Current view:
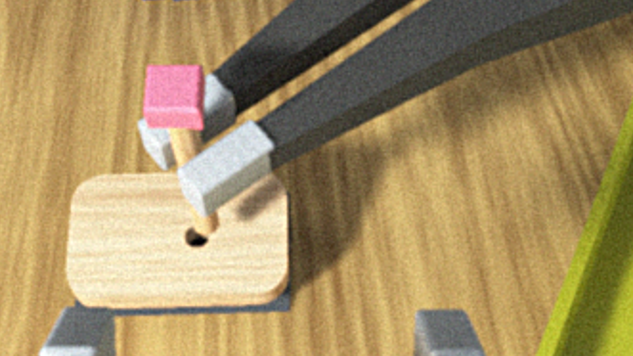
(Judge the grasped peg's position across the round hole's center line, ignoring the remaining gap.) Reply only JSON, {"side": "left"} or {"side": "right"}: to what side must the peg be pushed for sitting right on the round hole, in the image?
{"side": "left"}
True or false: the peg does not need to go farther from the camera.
False
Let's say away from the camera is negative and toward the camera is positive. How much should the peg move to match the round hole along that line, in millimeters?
-2 mm
